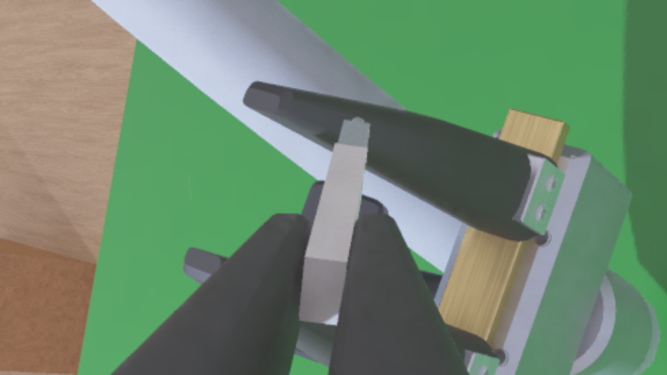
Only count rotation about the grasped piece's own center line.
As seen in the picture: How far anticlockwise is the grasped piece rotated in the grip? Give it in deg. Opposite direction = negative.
-8
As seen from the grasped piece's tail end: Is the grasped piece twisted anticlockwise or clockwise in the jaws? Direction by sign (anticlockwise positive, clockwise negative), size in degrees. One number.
-8
